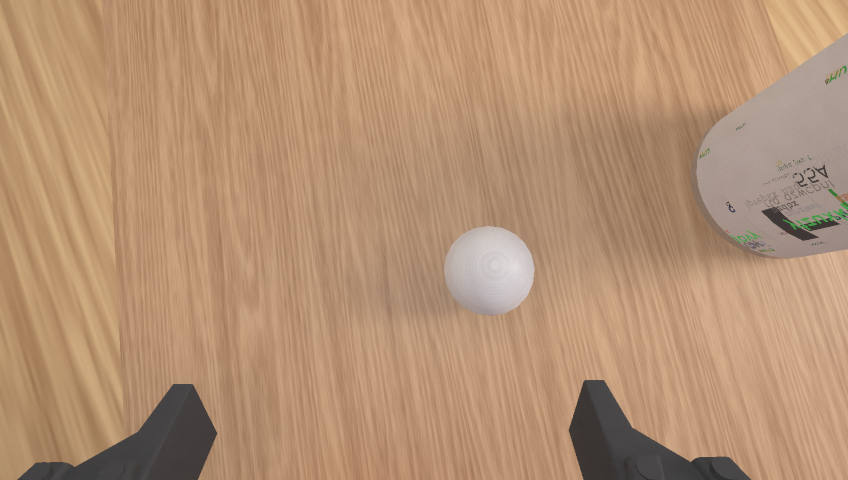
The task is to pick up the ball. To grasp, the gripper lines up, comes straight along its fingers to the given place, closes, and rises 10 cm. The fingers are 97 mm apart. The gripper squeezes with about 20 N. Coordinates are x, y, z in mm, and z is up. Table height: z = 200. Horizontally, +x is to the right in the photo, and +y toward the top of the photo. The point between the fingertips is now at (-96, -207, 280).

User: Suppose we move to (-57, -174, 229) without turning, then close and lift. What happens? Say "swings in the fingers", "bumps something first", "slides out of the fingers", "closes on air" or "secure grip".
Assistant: slides out of the fingers

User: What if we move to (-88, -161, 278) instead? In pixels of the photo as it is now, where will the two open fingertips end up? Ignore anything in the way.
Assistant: (249, 241) and (589, 237)
